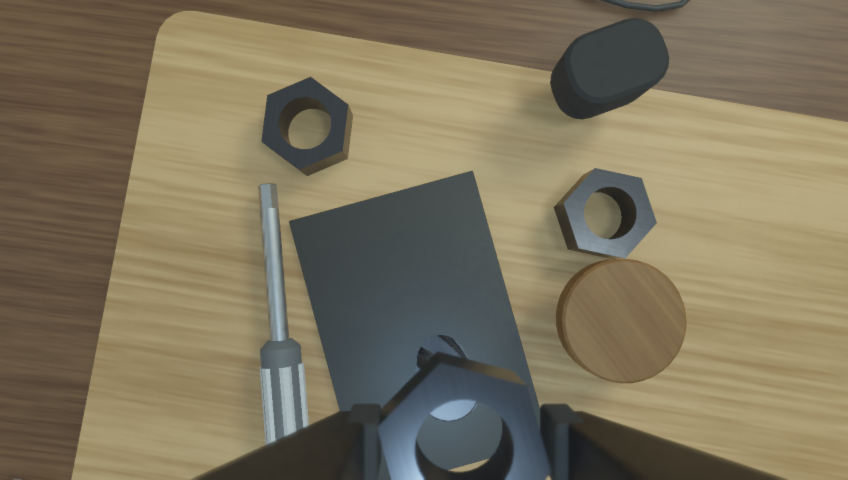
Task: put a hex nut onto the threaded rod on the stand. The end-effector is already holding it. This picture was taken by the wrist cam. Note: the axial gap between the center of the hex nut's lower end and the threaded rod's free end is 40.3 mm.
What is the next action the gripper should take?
It's lined up and straight, so push it straight on.
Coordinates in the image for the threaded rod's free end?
[448, 390]
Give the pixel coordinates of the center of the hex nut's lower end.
[458, 427]
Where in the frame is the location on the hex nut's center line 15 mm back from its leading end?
[463, 447]
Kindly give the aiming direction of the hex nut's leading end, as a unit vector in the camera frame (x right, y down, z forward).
[0.00, 0.04, 1.00]
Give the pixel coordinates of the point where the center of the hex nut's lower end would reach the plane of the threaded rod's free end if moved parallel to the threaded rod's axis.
[449, 390]
